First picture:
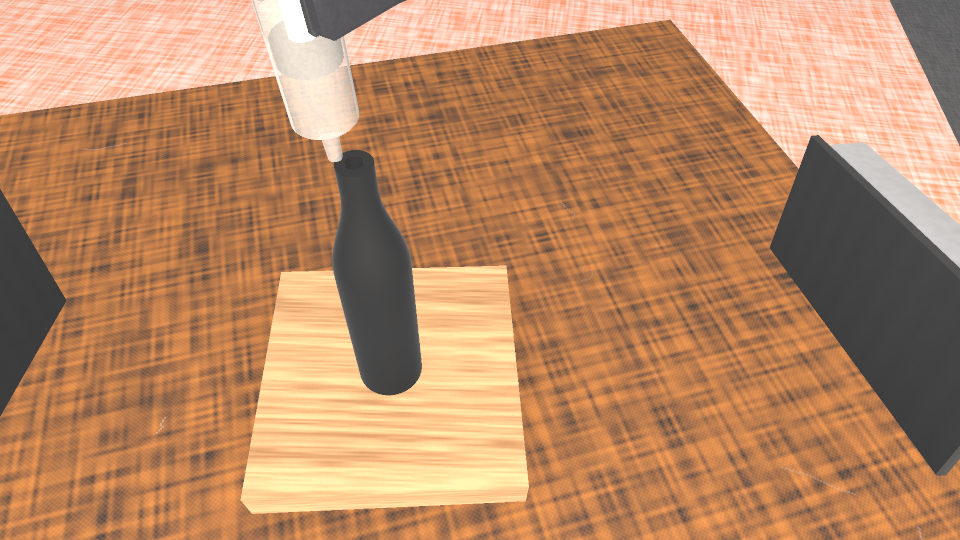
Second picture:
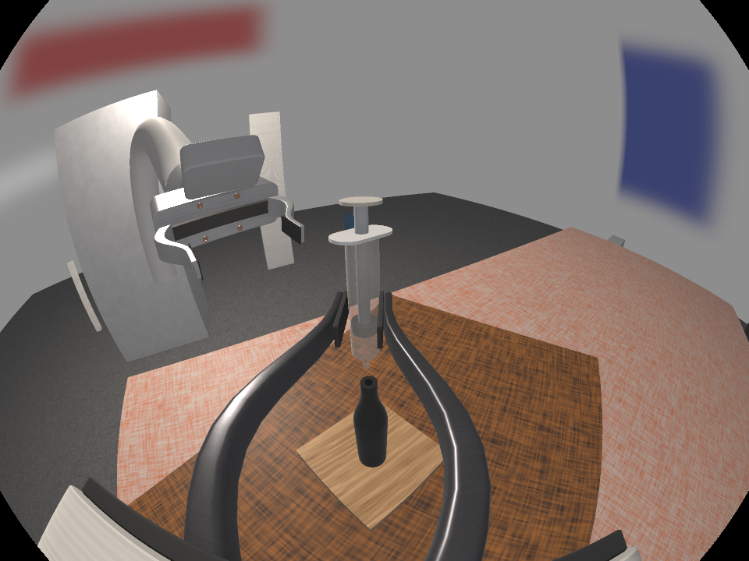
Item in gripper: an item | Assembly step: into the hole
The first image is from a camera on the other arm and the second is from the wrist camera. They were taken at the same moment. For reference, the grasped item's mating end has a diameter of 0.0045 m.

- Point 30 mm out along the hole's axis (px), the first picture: (335,62)
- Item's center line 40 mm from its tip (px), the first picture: (296,6)
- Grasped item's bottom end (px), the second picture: (366,367)
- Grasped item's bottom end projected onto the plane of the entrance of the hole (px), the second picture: (366,374)
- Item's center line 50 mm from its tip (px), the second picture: (363,294)
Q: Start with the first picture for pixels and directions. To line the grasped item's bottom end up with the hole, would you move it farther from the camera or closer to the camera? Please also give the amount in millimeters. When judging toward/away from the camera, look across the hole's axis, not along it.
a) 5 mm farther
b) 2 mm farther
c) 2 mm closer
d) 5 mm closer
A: a
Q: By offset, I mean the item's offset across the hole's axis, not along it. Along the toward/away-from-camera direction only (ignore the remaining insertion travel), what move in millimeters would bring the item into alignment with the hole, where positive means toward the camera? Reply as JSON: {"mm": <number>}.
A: {"mm": -5}
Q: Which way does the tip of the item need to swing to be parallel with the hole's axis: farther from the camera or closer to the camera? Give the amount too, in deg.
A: Closer, 1.0°
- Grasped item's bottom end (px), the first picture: (335,157)
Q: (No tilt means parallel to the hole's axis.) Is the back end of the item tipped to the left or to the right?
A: left
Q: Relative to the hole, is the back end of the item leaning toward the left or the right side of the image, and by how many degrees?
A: Toward the left side, 2.0 degrees
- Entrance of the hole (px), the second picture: (368,382)
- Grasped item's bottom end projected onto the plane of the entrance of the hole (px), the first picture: (339,177)
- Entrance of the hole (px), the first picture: (354,163)
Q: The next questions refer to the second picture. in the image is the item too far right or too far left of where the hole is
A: too far left
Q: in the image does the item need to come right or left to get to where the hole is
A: right
